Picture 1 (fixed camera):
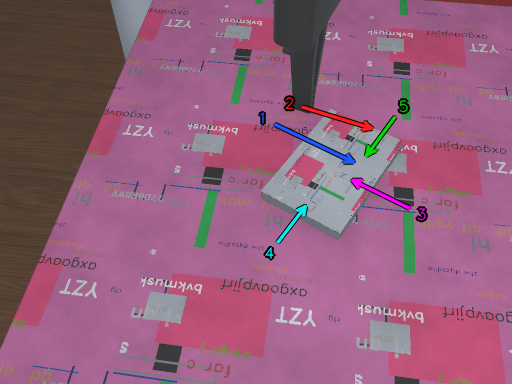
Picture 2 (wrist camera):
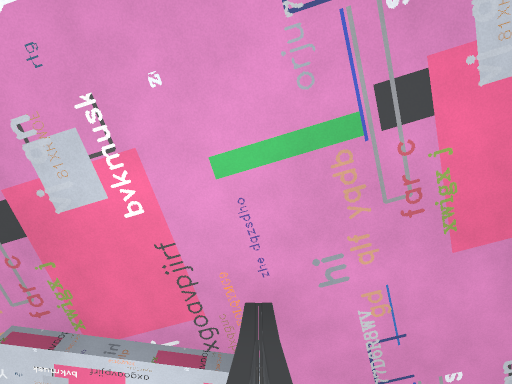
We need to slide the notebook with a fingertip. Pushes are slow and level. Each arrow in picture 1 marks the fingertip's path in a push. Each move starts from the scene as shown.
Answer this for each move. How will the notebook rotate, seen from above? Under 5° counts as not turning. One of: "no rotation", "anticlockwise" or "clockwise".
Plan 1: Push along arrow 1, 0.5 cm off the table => clockwise
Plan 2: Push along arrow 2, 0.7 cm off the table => clockwise
